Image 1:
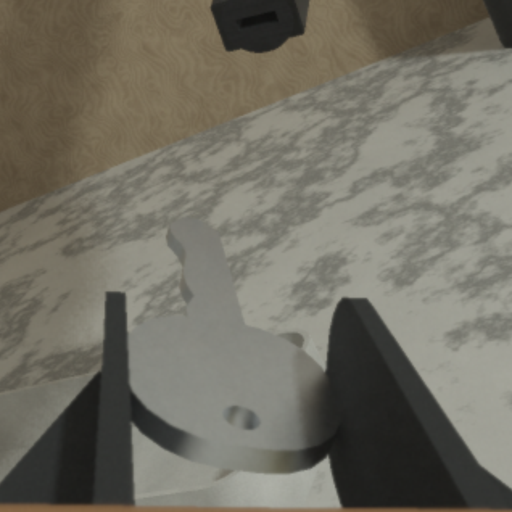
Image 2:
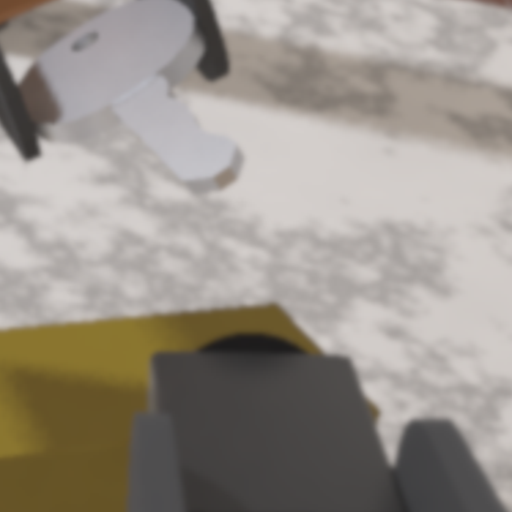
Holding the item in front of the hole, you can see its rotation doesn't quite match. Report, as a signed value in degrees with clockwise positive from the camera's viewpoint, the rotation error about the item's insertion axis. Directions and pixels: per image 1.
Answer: +32.8 degrees
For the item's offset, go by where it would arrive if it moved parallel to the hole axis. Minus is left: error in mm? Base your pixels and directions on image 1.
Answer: -2.8 mm
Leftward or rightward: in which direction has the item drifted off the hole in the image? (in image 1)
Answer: Leftward
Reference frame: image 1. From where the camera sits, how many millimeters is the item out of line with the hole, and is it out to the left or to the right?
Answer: 2.8 mm, to the left
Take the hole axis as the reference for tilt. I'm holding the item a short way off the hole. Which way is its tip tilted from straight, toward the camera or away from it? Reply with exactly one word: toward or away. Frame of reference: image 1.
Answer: away
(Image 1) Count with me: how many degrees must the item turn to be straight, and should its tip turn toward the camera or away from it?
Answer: 12.9 degrees, toward the camera.
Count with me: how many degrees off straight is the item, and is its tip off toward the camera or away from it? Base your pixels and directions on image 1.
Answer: 12.9 degrees, away from the camera.
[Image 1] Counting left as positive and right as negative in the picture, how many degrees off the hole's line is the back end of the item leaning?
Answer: -12.8°
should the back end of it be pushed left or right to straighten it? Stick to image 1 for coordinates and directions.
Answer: left
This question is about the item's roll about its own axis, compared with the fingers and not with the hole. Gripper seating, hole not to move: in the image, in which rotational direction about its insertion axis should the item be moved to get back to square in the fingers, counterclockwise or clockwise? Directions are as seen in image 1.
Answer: Counterclockwise
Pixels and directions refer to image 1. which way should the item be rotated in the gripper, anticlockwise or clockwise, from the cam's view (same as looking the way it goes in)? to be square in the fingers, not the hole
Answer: anticlockwise
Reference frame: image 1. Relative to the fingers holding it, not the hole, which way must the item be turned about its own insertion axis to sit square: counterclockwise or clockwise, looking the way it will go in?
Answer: Counterclockwise
